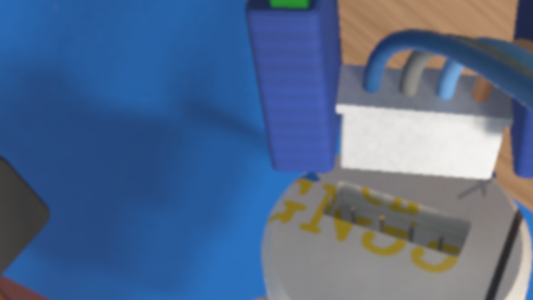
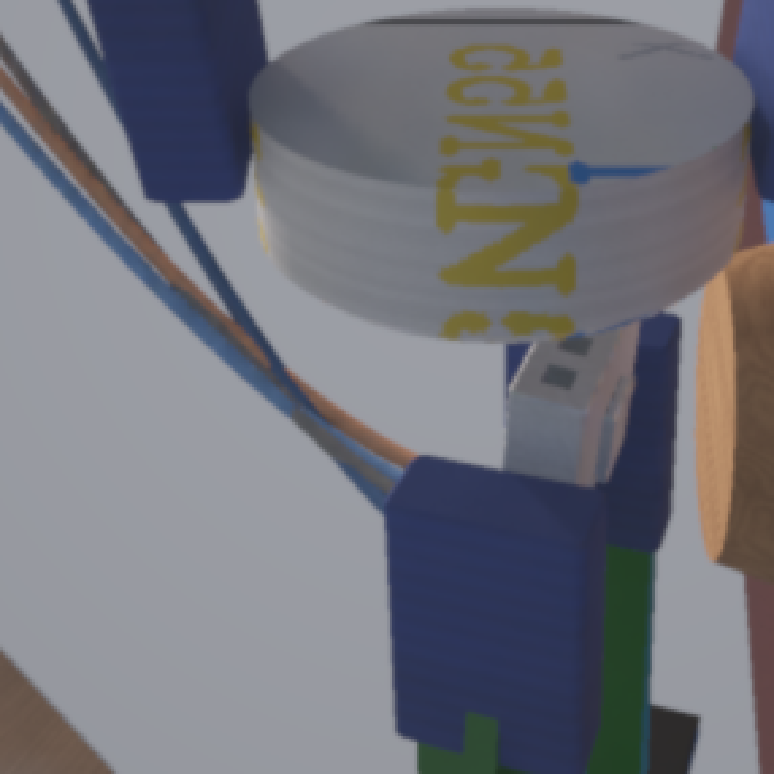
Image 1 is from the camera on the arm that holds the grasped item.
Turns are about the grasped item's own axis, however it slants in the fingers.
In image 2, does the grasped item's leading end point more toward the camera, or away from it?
Toward

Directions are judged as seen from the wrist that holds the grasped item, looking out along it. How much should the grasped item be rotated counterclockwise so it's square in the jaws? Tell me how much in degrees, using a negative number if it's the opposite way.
0.3

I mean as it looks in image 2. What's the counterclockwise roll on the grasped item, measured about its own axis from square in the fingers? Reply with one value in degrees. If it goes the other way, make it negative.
0.3
